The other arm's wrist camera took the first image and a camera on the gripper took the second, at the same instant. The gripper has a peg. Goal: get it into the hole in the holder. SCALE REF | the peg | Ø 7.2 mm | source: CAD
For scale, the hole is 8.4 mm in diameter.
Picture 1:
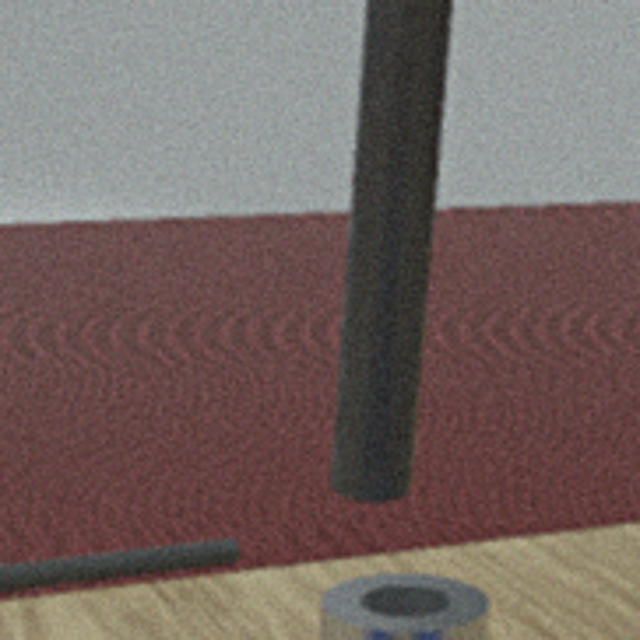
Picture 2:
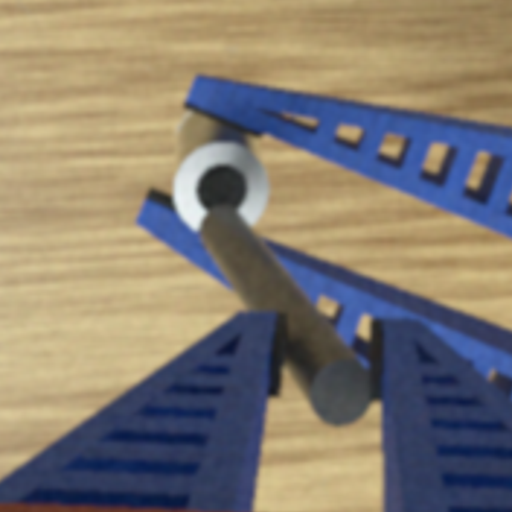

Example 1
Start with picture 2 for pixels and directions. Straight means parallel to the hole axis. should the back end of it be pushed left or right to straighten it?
left
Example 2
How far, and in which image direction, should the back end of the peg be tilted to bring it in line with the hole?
9° to the left
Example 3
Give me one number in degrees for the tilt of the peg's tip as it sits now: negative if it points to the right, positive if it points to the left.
+9°
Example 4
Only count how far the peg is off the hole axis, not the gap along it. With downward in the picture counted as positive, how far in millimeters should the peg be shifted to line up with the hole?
-3.5 mm
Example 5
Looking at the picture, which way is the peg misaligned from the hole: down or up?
Down
